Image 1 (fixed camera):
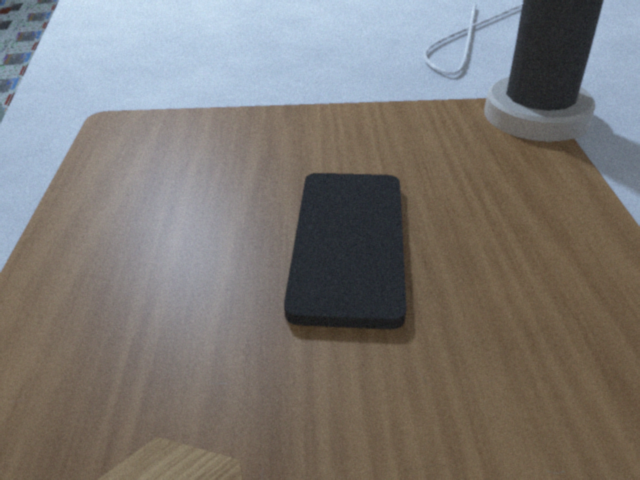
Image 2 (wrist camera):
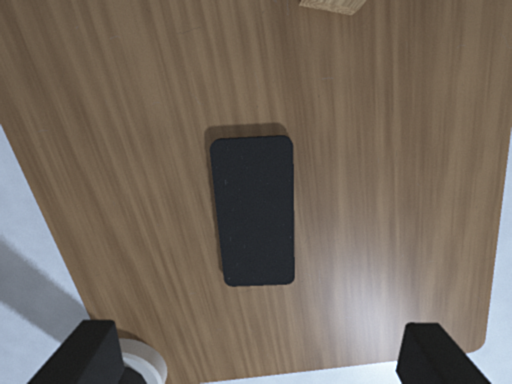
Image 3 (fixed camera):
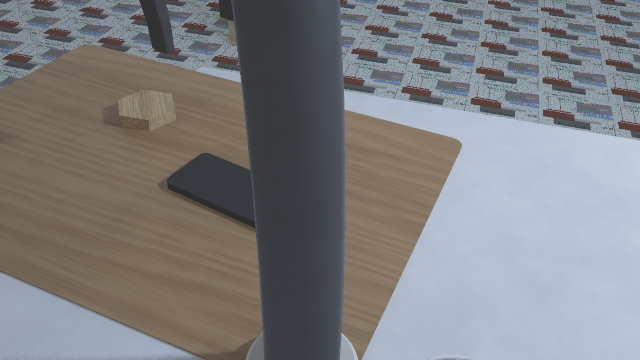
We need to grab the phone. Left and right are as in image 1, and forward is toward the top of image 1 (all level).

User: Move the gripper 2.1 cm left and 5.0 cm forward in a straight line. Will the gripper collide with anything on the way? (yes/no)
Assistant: no
